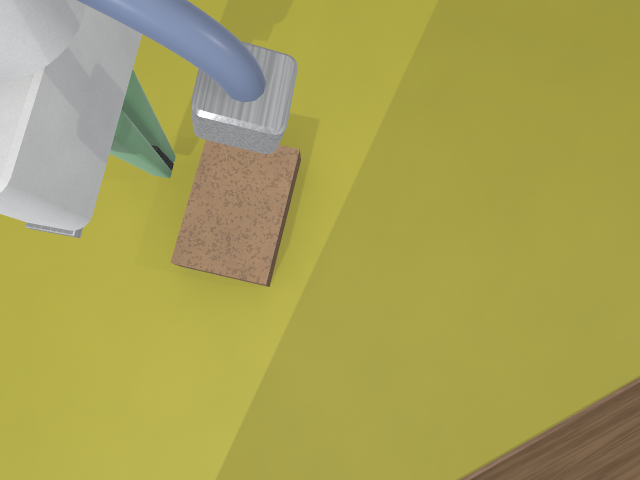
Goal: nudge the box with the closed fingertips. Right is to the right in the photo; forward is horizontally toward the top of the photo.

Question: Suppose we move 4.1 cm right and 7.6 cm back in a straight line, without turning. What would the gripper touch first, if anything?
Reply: The box
